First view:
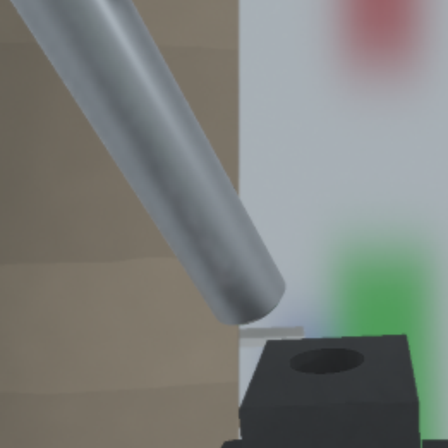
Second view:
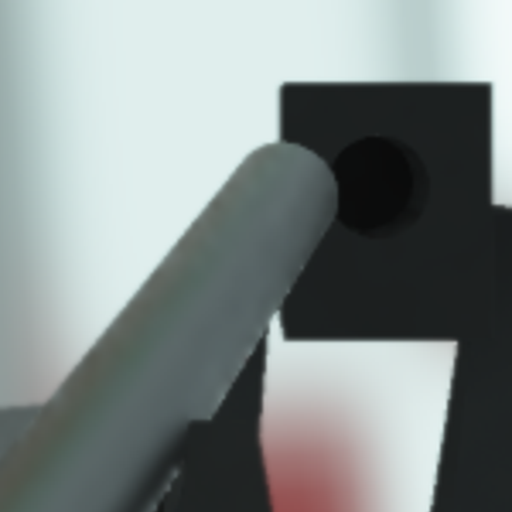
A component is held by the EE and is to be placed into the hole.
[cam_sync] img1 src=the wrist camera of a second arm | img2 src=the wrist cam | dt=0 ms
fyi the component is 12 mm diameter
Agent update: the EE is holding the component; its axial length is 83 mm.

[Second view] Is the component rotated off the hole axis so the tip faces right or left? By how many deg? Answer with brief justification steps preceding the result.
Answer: Tip at (289, 187)
50 mm back along its center line: (118, 429)
If it were straight, that would be at (313, 213)
The difference has a component of 195.9 px left
At about 12.58 px/mm, that's 195.9 / 12.58 = 15.6 mm
Its tail end leans asin(15.6 / 50) = 18° that way, so its tip points right
Final answer: right, 18°

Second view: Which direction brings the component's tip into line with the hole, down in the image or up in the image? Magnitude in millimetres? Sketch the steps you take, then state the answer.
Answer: Tip at (289, 187), hole at (378, 187)
Gap along the axis ≈ 9.7 mm
Pushed straight in, it lands at (286, 184)
Its miss has a component of 2.8 px up in the image
Scale that way ≈ 8.48 px/mm
Offset = 2.8 / 8.48 = 0.3 mm
Final answer: down, 0.3 mm

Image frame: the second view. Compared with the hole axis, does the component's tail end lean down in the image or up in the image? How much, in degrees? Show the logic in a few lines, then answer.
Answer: Tip at (289, 187)
50 mm back along its center line: (118, 429)
If it were straight, that would be at (313, 213)
The difference has a component of 225.6 px down in the image
At about 12.55 px/mm, that's 225.6 / 12.55 = 18.0 mm
Its tail end leans asin(18.0 / 50) = 21° that way, so its tip points up in the image
Final answer: down, 21°
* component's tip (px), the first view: (253, 304)
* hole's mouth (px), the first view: (326, 360)
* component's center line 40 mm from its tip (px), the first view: (111, 64)
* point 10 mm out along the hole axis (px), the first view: (323, 300)
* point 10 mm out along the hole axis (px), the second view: (387, 190)
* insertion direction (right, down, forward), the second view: [0.00, -0.02, 1.00]
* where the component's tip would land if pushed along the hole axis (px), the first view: (258, 362)
